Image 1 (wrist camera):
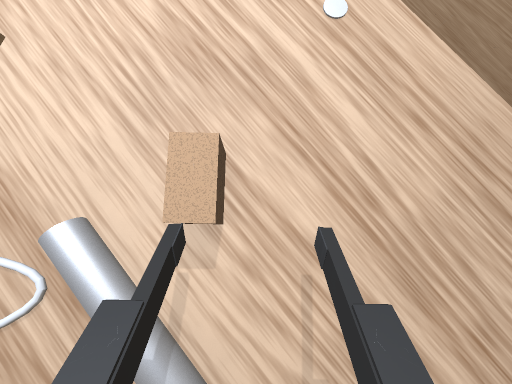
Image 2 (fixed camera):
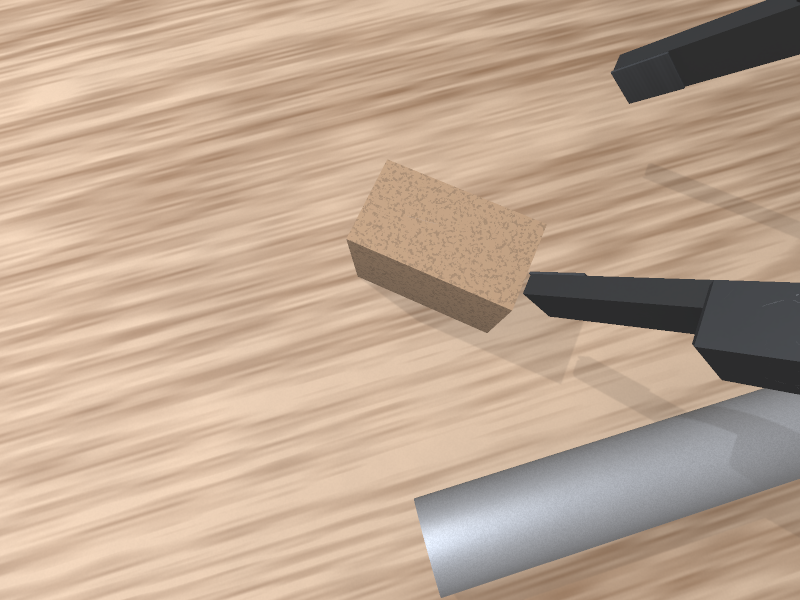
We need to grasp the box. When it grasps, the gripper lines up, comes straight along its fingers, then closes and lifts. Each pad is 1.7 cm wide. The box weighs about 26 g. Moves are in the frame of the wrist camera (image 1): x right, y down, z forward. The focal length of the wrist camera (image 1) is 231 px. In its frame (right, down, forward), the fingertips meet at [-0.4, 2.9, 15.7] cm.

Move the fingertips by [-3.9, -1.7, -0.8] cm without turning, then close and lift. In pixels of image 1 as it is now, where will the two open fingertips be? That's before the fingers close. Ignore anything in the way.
[120, 209] and [259, 212]

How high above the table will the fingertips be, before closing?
5.3 cm

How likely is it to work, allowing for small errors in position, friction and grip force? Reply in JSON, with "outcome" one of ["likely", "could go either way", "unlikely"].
{"outcome": "unlikely"}
